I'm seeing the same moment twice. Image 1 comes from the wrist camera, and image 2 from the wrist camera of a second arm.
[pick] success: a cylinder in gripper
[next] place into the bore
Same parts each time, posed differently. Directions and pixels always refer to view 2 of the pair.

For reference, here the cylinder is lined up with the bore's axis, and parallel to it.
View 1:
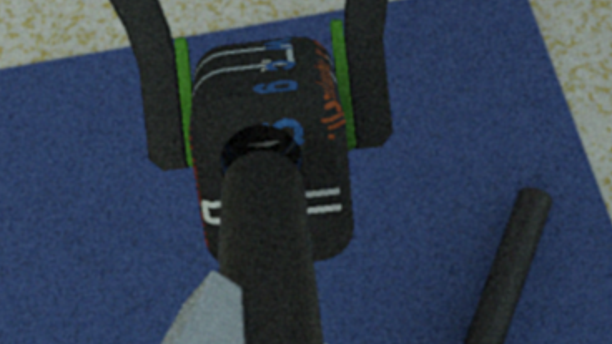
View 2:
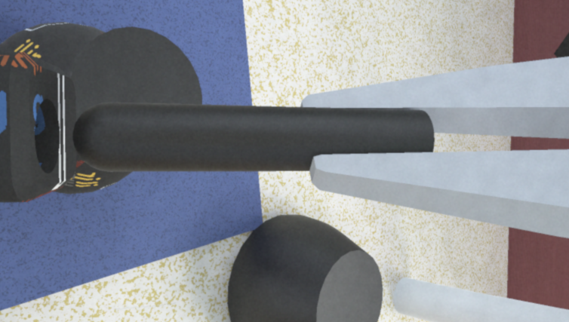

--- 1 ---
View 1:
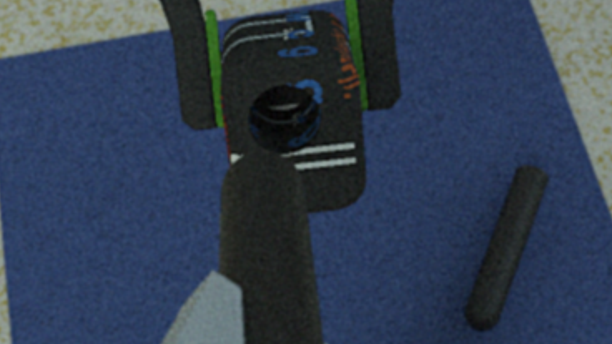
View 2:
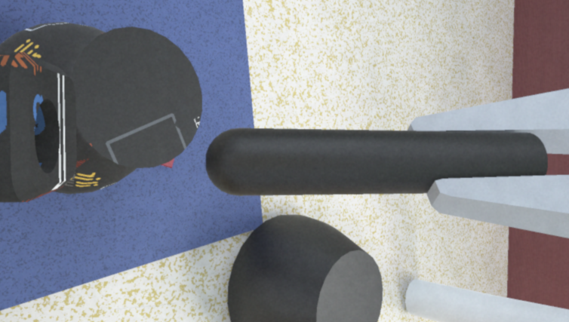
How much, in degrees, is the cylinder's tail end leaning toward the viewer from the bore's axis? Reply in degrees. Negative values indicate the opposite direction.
0
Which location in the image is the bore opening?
(48, 136)
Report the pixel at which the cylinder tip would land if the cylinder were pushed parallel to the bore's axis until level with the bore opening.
(43, 161)
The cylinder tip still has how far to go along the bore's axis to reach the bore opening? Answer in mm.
27.4 mm

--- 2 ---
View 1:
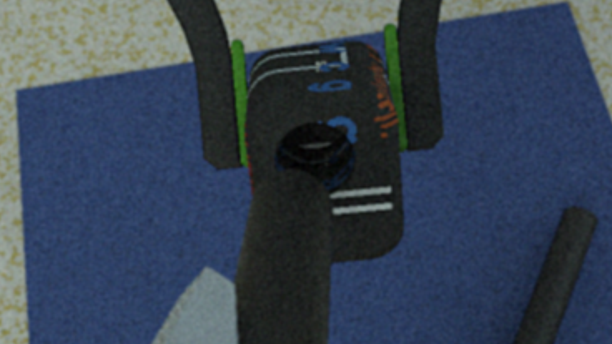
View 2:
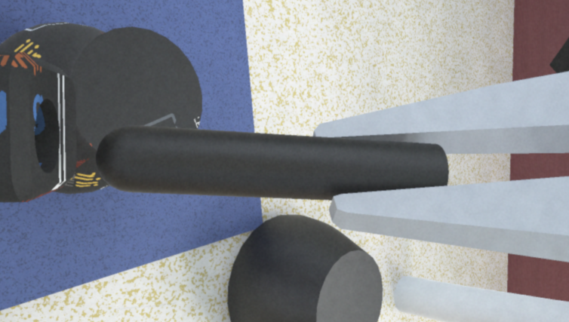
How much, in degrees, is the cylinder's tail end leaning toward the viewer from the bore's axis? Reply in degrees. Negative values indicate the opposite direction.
2
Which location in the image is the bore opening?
(48, 136)
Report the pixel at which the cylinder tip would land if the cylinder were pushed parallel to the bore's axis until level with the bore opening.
(52, 156)
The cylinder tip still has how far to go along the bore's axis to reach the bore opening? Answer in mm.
7.7 mm
